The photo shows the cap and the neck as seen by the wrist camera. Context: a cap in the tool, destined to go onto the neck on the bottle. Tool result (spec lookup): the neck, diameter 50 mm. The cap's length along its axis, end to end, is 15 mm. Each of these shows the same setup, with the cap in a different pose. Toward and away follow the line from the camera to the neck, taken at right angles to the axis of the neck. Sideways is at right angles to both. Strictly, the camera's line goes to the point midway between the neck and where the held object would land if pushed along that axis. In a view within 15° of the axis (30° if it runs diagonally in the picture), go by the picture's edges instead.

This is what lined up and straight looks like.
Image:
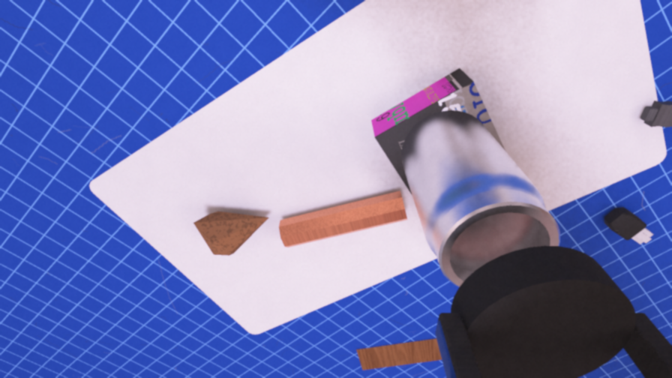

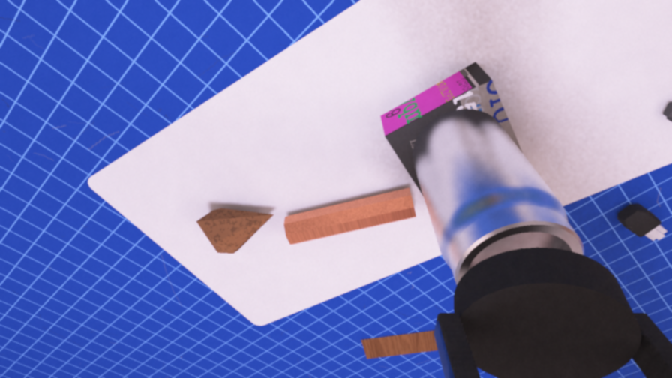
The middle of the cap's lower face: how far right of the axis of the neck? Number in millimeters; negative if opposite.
-1.0
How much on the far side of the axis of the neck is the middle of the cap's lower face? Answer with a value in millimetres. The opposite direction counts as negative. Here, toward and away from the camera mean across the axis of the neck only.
-4.1
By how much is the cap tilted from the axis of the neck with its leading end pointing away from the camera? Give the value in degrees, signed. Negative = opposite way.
7
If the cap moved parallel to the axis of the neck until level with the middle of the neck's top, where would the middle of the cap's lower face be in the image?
(513, 265)
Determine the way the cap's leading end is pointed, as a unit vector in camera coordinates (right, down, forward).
[0.21, -0.57, 0.80]

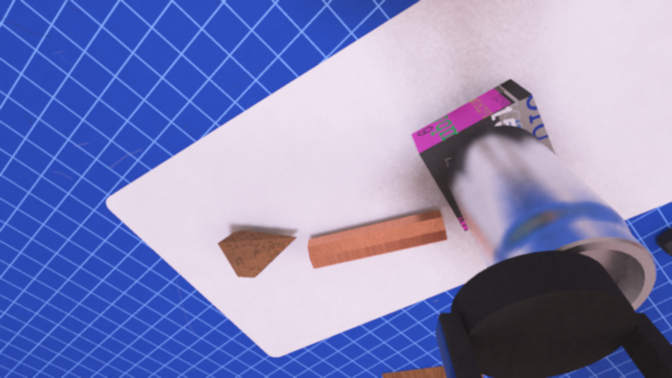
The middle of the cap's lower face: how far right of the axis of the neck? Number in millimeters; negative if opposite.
-18.2
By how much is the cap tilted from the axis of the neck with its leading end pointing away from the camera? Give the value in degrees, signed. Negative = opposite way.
-7
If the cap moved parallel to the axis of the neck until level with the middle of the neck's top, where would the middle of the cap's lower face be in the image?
(522, 292)
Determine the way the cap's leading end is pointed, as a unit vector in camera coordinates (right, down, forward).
[-0.02, -0.62, 0.78]

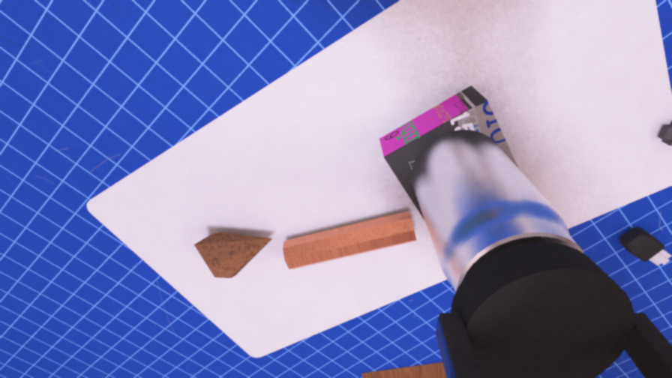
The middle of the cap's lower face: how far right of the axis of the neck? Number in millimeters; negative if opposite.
-2.5
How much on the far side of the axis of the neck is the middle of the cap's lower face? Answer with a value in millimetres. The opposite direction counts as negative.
-4.2
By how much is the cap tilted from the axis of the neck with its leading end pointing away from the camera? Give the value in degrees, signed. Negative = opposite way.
6
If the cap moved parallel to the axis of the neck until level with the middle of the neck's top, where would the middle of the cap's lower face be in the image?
(512, 281)
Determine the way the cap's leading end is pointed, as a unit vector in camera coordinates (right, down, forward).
[0.00, -0.40, 0.91]

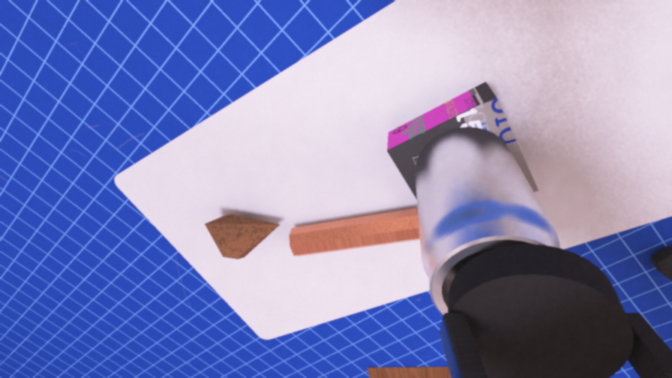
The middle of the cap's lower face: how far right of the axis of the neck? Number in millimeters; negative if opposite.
7.9
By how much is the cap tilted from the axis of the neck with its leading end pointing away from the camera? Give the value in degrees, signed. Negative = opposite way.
4
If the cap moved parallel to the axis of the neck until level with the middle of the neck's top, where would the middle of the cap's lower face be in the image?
(522, 292)
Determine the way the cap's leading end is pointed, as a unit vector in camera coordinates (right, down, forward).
[0.28, -0.48, 0.83]

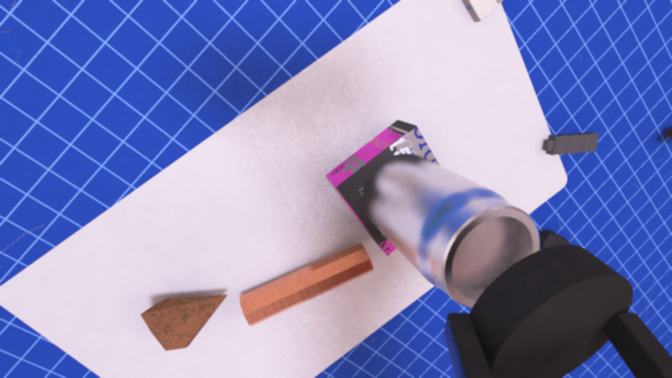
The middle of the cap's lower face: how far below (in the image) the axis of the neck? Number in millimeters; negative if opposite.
5.4
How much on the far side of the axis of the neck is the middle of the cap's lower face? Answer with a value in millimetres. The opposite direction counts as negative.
-6.6
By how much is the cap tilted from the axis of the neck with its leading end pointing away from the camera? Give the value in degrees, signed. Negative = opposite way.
-10
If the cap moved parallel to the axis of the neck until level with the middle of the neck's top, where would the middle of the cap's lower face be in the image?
(476, 263)
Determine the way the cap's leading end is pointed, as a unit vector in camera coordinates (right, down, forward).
[-0.32, -0.49, 0.81]

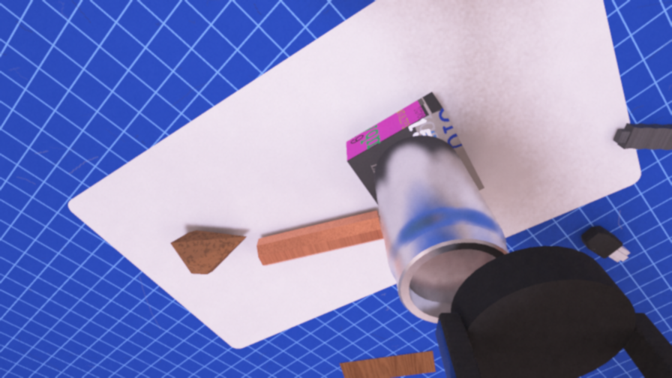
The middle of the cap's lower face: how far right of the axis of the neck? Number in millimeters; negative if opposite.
21.2
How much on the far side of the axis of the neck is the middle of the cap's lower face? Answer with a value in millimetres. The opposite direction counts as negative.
-3.7
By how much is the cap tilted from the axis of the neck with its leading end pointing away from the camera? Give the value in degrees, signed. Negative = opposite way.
0
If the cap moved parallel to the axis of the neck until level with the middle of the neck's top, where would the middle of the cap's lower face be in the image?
(504, 263)
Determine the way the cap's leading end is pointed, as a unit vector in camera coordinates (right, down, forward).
[0.00, -0.53, 0.85]

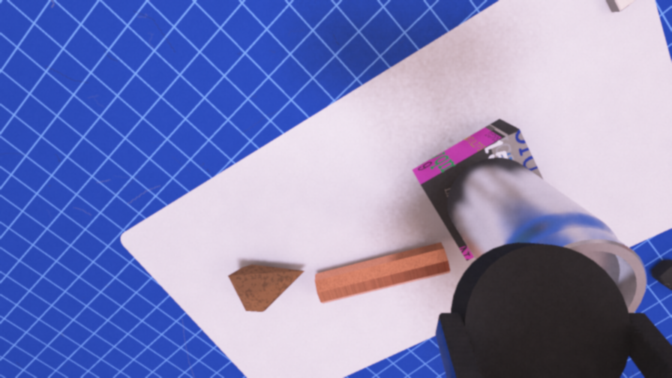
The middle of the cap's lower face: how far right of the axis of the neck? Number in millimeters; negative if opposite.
-21.3
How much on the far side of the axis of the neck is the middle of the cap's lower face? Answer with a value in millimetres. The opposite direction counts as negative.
-18.8
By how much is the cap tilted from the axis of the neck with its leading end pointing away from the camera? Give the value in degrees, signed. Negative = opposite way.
21
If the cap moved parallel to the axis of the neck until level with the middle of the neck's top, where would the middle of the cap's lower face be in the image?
(510, 295)
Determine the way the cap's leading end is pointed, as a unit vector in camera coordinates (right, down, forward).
[-0.01, 0.09, 1.00]
